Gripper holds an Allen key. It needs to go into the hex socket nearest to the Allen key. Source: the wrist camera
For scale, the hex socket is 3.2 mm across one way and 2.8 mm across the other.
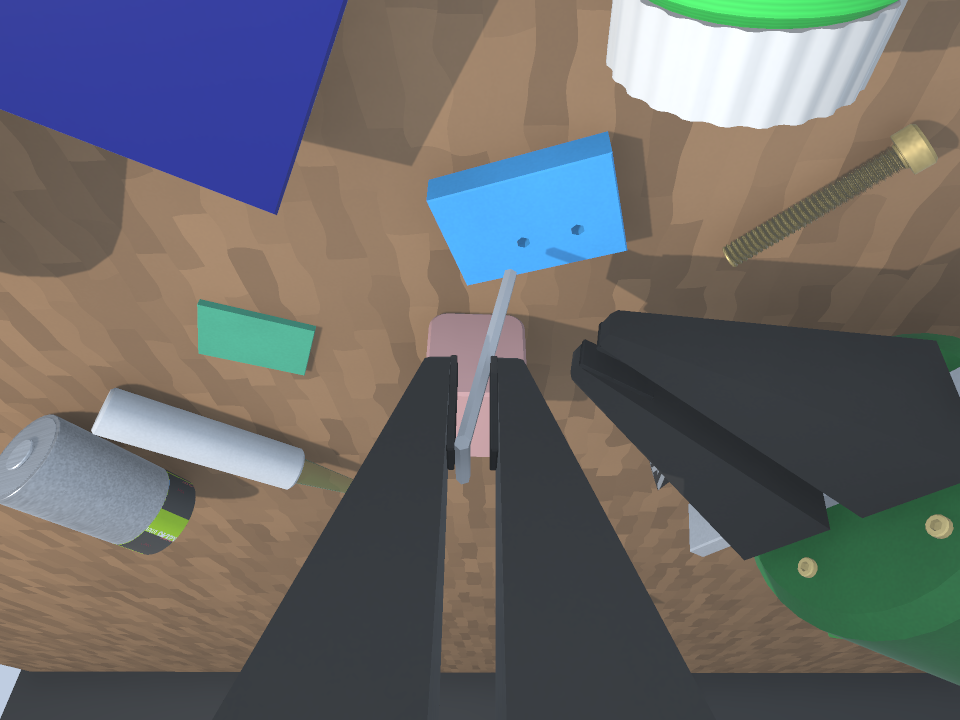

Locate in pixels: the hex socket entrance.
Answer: (523, 242)
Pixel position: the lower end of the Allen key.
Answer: (510, 273)
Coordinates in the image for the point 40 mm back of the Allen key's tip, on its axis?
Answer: (465, 433)
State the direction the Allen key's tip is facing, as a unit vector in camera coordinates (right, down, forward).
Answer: [0.23, -0.81, 0.53]
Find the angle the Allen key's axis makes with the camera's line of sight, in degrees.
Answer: 48.5 deg
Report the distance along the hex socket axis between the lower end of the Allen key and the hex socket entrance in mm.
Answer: 10 mm
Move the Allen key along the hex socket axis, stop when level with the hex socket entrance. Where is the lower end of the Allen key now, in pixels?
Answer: (509, 242)
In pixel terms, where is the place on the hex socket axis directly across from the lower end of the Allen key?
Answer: (525, 273)
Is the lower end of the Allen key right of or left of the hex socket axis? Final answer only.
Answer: left
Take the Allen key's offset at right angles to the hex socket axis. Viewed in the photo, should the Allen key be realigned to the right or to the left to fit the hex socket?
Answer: Right
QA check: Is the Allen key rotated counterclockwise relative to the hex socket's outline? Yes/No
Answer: No
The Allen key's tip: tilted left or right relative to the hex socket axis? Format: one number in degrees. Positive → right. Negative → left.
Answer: 13.2
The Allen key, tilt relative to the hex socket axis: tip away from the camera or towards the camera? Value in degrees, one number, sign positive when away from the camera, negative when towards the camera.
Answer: -2.0
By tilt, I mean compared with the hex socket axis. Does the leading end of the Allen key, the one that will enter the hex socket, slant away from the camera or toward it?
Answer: toward
